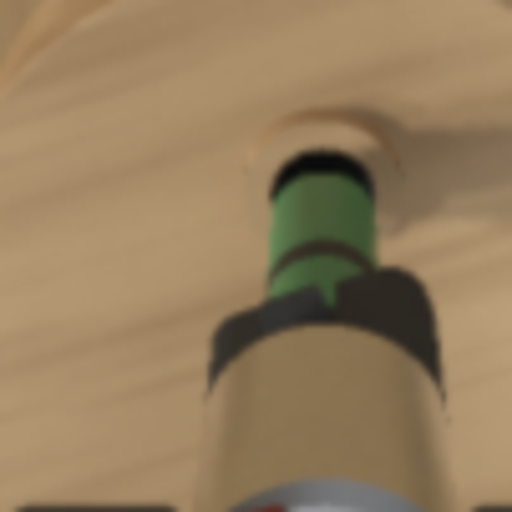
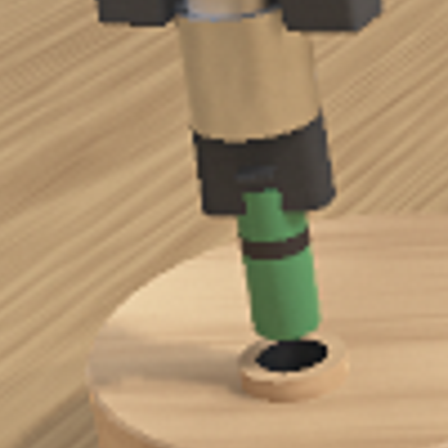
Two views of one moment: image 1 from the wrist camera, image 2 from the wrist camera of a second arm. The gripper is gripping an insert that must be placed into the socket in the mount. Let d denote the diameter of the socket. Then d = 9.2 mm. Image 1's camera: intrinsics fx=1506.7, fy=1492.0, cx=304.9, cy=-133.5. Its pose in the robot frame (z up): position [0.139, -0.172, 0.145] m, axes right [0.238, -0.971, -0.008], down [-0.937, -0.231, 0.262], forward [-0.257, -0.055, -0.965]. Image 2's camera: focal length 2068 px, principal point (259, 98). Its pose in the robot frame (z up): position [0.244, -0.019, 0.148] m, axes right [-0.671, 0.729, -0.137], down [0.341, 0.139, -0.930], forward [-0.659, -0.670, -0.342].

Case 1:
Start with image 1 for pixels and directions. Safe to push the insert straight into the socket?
Yes. It's lined up and straight, so push it straight in.
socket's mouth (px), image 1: (323, 195)
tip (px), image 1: (323, 219)
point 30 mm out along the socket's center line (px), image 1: (324, 406)
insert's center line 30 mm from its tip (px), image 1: (324, 447)
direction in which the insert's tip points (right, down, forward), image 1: [0.01, -0.26, 0.96]
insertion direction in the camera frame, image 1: [0.01, -0.26, 0.96]
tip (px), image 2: (287, 325)
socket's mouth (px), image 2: (292, 355)
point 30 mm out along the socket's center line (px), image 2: (259, 136)
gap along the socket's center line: 4.3 mm
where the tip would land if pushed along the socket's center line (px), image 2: (292, 355)
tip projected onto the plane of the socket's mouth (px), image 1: (323, 195)
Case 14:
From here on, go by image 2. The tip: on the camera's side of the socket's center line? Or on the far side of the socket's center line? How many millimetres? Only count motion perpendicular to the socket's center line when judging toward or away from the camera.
0.0 mm
